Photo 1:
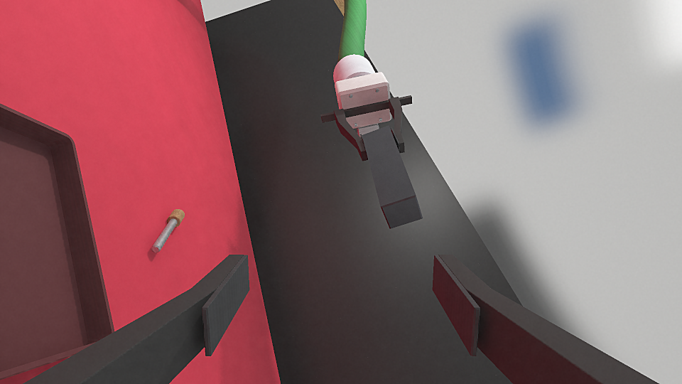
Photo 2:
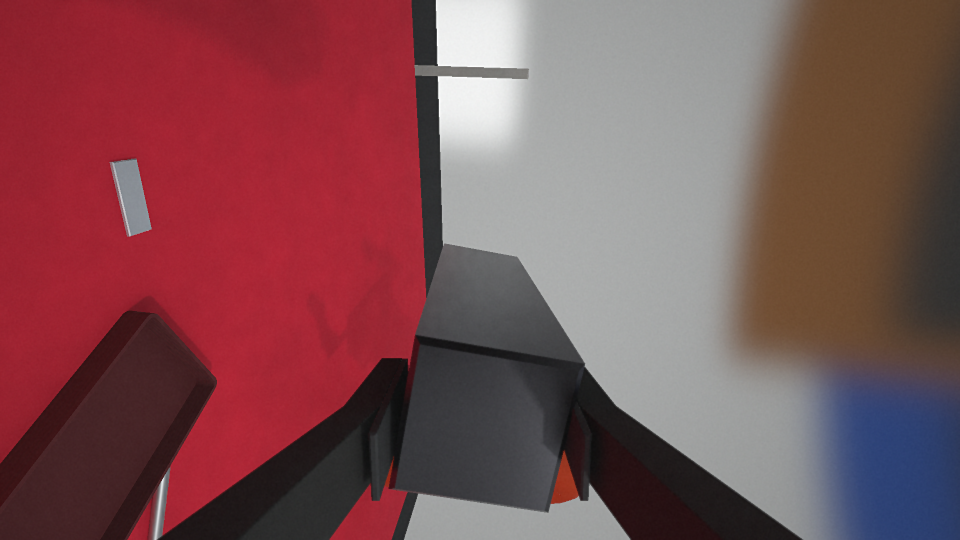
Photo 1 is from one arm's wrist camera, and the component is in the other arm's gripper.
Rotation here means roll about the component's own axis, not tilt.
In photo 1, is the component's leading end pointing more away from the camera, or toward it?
Toward
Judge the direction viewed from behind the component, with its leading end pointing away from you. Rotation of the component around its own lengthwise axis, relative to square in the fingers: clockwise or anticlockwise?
Clockwise
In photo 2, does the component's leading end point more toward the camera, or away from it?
Away
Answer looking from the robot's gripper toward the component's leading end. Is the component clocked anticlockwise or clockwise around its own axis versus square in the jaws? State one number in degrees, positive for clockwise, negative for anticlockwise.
11
